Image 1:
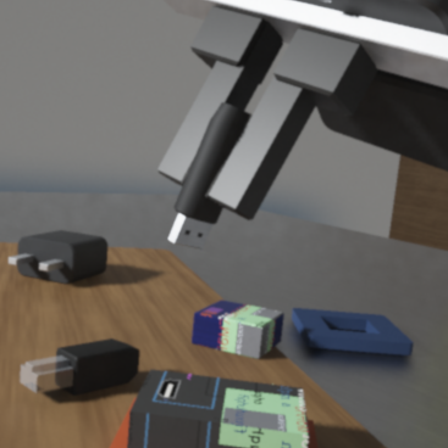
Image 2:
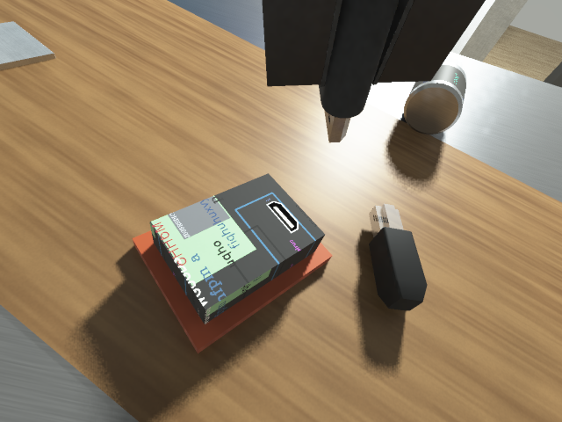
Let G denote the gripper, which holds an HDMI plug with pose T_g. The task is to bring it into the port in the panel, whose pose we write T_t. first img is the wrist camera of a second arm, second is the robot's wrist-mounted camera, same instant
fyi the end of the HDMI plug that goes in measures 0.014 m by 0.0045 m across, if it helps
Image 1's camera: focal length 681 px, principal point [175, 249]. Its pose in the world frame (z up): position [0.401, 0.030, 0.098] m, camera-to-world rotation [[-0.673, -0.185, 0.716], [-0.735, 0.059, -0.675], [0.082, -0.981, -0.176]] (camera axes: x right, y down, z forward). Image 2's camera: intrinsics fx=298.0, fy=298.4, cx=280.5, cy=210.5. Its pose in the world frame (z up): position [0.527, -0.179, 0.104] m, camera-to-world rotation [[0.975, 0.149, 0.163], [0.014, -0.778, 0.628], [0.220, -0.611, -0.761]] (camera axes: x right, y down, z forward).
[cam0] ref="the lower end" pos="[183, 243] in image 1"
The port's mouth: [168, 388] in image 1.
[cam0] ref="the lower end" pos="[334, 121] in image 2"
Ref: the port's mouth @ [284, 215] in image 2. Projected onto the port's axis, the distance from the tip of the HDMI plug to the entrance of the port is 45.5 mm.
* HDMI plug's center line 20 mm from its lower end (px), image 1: [208, 183]
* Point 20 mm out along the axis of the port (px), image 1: [174, 327]
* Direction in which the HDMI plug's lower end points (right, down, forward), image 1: [-0.38, 0.91, 0.18]
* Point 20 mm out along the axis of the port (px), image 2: [298, 179]
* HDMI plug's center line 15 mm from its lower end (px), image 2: [345, 70]
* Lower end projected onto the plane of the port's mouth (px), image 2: [290, 223]
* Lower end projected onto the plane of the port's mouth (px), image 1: [171, 383]

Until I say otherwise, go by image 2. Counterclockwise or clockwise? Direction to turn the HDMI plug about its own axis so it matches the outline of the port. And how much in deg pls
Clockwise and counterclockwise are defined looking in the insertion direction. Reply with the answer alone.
35° counterclockwise

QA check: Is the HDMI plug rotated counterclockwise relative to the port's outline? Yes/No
No

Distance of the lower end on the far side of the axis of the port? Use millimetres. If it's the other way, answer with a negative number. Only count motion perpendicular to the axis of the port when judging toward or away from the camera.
-2.5

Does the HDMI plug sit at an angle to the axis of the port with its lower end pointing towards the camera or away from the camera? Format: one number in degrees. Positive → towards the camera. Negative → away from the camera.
-16

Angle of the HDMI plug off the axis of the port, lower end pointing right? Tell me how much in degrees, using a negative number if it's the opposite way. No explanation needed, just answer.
+8

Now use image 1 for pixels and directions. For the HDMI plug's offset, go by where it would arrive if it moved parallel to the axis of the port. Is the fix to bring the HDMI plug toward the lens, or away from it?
Toward the lens, 4.3 mm.

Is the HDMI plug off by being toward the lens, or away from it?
Away from the lens, 4.3 mm.
